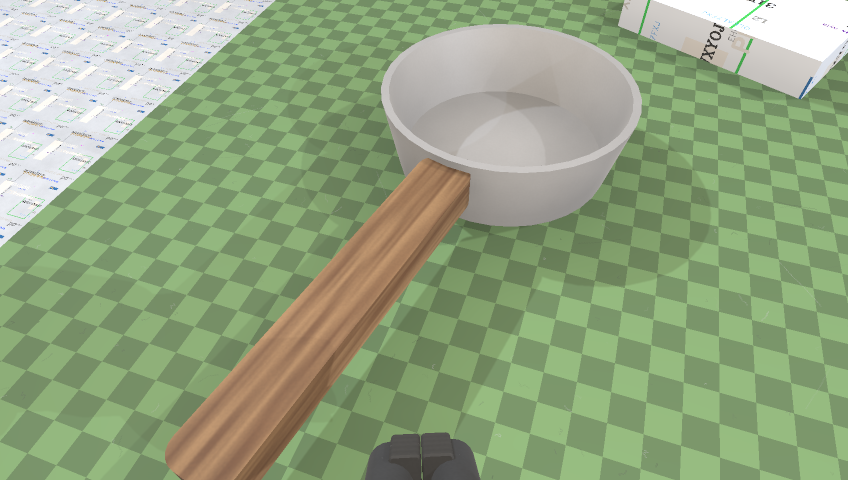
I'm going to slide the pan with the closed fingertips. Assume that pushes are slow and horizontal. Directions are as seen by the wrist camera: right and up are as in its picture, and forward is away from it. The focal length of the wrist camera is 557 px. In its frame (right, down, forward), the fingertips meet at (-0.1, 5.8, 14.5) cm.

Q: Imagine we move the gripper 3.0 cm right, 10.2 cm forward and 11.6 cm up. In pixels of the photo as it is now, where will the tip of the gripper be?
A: (490, 110)

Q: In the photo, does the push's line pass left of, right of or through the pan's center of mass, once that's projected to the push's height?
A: Through it

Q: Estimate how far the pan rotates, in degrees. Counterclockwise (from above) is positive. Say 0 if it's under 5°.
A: 0

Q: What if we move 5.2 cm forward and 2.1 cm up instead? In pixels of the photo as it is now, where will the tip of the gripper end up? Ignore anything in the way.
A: (422, 344)

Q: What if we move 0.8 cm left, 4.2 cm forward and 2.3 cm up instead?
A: (399, 345)
